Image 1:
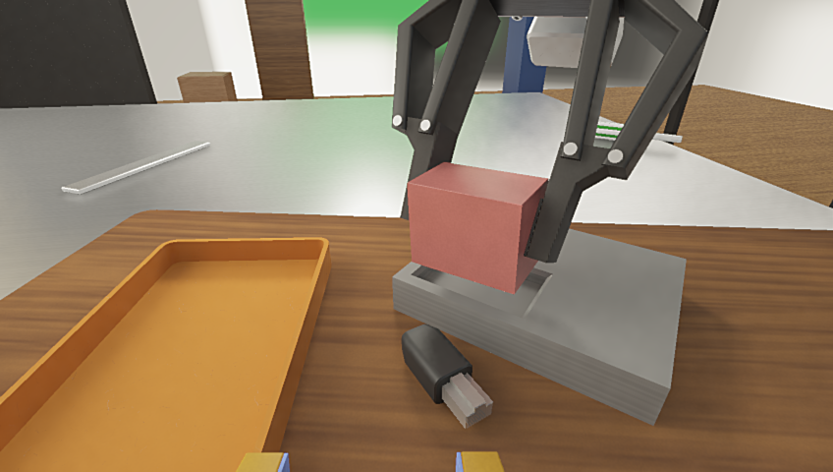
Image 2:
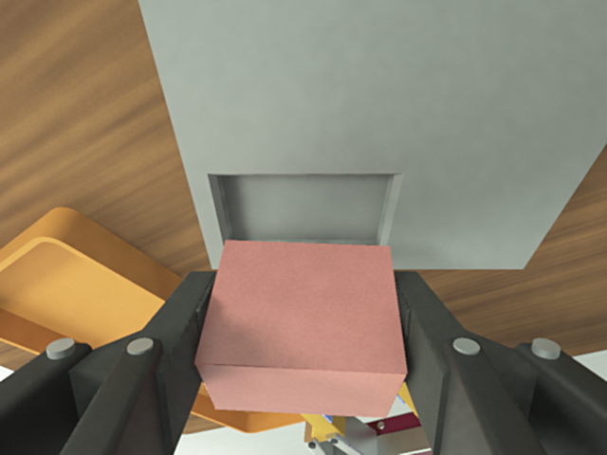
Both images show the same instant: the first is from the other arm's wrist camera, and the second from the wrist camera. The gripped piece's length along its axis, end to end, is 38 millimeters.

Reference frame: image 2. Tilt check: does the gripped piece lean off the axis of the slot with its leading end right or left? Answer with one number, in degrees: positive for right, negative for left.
3

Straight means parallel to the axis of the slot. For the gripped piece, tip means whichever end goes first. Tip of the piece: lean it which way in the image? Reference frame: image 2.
Left

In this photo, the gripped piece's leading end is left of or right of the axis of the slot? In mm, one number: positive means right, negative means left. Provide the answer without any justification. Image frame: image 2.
0

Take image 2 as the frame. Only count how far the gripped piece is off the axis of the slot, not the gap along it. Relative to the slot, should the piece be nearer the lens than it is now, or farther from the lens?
Nearer

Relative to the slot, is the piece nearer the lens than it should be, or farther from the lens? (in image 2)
Farther

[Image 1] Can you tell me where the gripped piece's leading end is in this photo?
[475, 260]

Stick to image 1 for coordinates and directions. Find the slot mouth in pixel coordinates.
[482, 274]

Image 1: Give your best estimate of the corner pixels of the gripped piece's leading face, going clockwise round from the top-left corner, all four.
[411, 262], [445, 234], [539, 259], [514, 295]

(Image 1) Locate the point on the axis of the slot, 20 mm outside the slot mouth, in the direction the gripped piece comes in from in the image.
[485, 238]

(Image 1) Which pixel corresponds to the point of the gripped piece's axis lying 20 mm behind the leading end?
[476, 220]

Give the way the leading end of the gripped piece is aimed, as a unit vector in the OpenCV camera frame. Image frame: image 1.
[0.04, 0.88, 0.47]

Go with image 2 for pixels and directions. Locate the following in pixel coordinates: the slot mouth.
[305, 220]

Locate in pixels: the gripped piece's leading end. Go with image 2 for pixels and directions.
[306, 273]

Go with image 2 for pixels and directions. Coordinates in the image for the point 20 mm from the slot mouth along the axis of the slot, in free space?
[305, 269]

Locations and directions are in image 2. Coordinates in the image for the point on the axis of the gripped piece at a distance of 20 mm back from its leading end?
[303, 329]

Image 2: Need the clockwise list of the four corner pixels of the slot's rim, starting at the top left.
[215, 178], [395, 178], [379, 254], [231, 254]

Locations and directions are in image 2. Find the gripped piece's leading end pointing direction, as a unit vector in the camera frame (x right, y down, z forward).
[0.05, -0.72, 0.69]

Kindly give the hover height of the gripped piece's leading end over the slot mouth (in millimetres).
13 mm

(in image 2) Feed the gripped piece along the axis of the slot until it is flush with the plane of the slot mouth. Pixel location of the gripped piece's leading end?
[306, 241]

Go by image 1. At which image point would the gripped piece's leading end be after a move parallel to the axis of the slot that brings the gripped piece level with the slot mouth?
[473, 285]

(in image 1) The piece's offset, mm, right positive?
-4 mm

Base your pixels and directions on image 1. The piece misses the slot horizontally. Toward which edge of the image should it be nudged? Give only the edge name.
right
